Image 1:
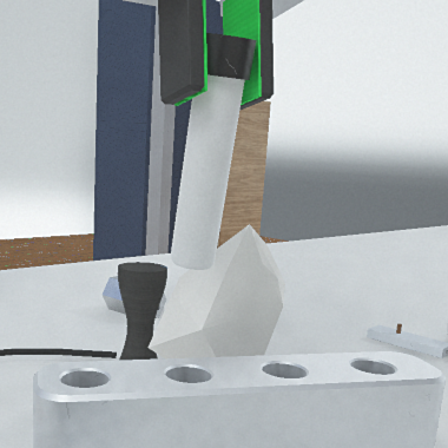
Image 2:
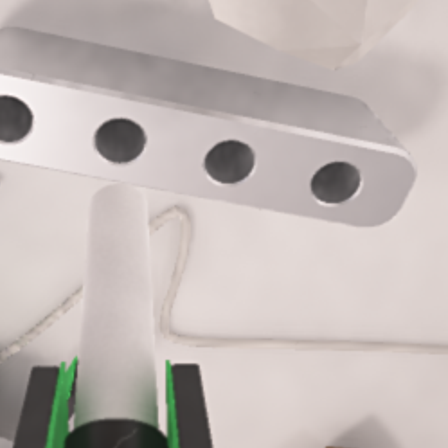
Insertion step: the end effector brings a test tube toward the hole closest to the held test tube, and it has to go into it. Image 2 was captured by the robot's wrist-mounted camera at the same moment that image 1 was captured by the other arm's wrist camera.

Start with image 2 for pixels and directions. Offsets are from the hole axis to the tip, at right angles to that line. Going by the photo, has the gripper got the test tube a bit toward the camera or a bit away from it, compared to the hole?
A bit toward the camera, 2 mm.
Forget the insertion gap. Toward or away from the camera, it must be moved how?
Away from the camera
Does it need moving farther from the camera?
Yes.
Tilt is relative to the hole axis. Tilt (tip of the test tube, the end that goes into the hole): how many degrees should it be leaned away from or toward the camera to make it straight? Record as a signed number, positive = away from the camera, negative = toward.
9.1°
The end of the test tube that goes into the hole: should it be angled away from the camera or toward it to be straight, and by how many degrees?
Away from the camera, 9.1°
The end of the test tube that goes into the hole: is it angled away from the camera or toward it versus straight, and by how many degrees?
Toward the camera, 9.1°
